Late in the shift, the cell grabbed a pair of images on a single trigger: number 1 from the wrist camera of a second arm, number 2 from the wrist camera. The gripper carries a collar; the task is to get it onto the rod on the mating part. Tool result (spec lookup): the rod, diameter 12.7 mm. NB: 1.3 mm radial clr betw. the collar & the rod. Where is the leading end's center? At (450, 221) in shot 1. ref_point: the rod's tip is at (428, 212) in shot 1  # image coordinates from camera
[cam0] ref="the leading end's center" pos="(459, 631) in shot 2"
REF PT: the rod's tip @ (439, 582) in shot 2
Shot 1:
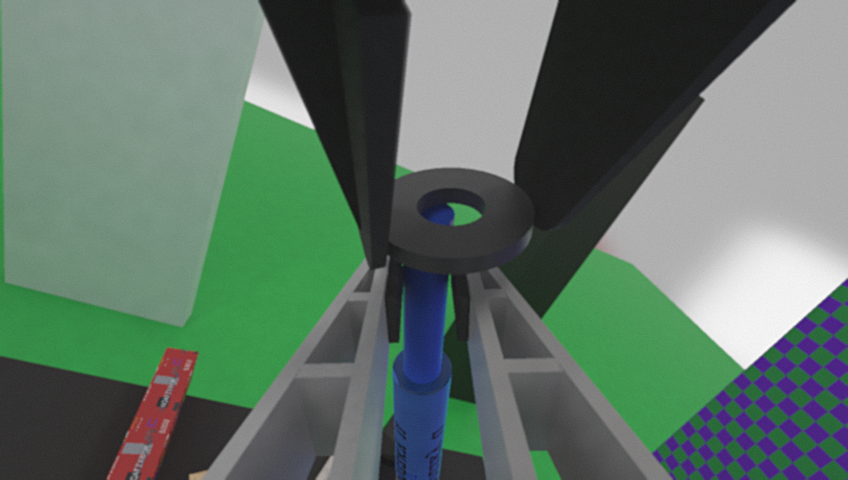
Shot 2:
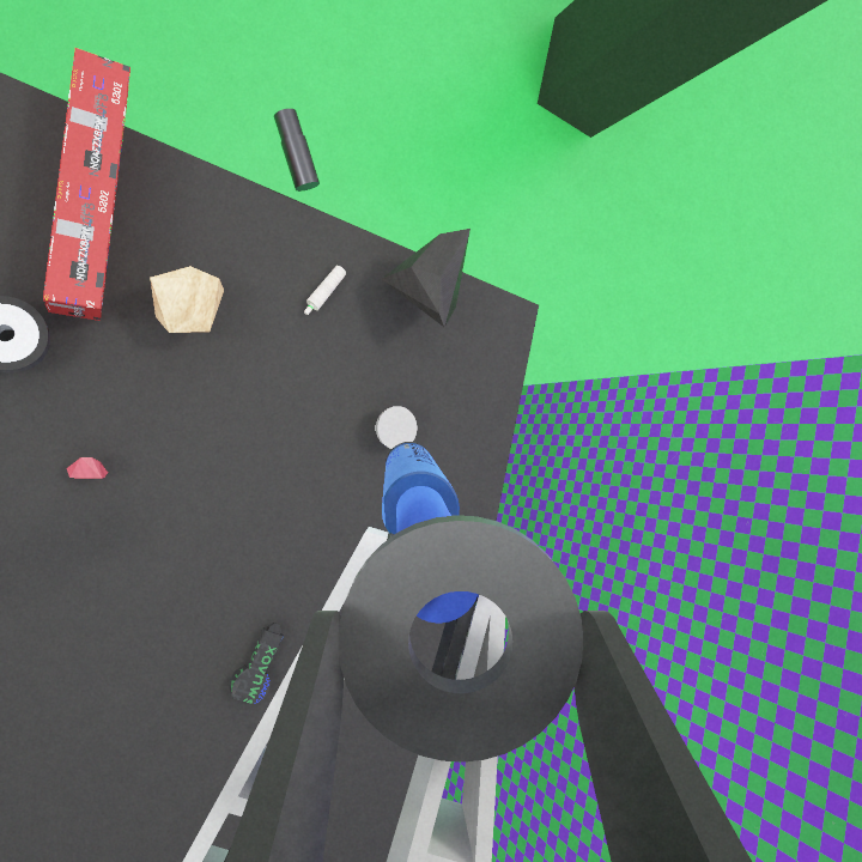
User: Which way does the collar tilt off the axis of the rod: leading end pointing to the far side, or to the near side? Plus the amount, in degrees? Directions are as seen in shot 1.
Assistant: Far side, 1 degree
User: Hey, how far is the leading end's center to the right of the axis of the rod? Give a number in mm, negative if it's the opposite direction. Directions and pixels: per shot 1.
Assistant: +5.3
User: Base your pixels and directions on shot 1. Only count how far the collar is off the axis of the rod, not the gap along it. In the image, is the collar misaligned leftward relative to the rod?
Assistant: No
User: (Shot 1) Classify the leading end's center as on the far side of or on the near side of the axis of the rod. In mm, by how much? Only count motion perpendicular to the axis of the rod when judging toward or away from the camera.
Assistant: Near side, 5.6 mm
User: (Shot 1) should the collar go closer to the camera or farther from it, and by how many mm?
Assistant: farther from the camera, 5.6 mm
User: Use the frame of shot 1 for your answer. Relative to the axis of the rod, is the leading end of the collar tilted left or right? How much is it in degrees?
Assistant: Right, 3 degrees
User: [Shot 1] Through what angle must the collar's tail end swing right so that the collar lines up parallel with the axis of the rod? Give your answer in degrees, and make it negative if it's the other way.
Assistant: +3
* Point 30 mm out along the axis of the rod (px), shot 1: (434, 83)
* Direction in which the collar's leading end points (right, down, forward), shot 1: [0.02, 0.79, 0.61]
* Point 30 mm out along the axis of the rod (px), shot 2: (461, 667)
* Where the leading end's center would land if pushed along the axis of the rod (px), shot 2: (457, 627)
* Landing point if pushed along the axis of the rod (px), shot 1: (450, 226)
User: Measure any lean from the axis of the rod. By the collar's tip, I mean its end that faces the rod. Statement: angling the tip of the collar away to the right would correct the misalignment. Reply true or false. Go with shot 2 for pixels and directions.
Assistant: false
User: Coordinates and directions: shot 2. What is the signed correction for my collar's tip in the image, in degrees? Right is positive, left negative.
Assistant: -3°
